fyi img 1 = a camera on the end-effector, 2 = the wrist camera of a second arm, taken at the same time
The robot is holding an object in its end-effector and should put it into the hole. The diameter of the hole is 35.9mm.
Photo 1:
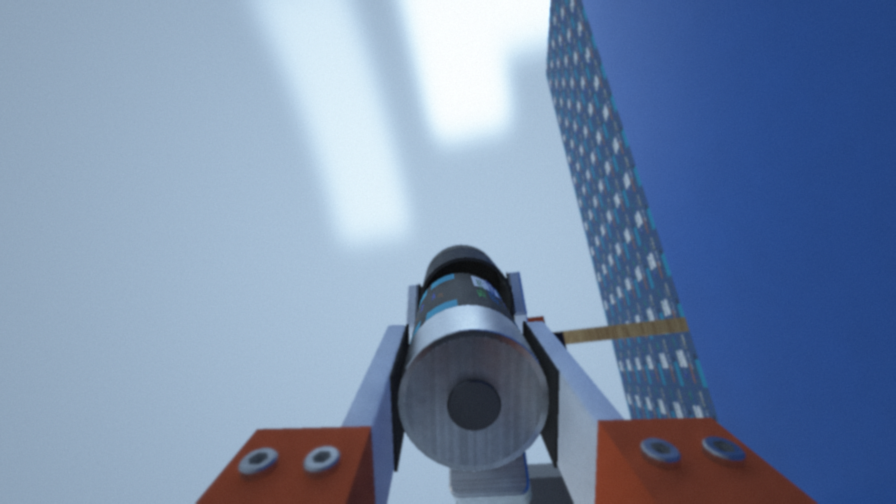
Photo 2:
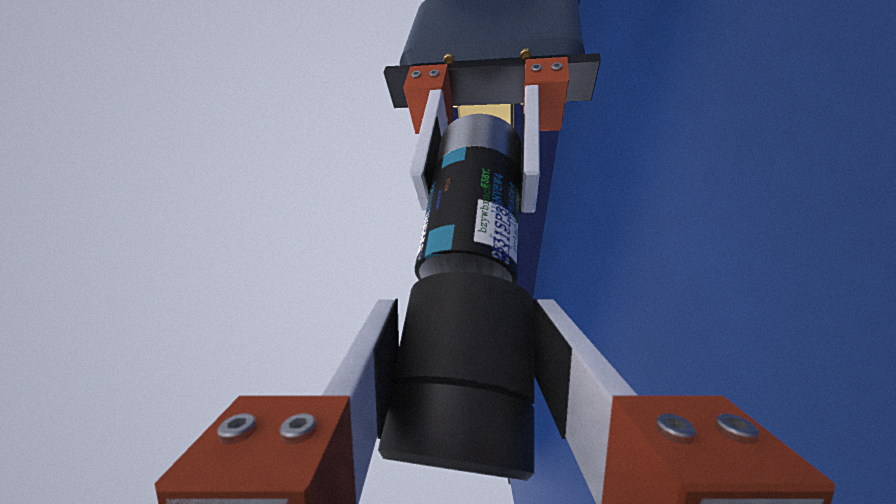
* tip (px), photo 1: [461, 314]
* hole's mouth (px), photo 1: [466, 304]
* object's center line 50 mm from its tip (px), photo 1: [470, 378]
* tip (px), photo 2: [464, 278]
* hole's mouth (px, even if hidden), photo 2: [471, 302]
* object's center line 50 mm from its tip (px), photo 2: [478, 166]
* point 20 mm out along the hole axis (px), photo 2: [476, 248]
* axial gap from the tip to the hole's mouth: 7.0 mm
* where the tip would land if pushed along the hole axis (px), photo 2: [462, 298]
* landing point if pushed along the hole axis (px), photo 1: [460, 309]
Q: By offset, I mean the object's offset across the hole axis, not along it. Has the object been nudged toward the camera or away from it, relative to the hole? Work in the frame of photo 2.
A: Toward it
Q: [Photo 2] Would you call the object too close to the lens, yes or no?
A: Yes
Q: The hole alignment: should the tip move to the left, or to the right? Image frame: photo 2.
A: right
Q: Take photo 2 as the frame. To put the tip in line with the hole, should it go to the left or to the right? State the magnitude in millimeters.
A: right, 2.8 mm
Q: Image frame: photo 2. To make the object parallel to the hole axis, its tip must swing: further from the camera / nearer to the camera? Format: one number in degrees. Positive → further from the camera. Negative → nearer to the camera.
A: 0.0
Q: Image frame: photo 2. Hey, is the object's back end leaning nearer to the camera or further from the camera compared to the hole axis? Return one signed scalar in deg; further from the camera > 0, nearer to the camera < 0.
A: 0.0
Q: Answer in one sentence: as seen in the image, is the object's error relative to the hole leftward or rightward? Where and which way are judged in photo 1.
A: Its error is leftward.
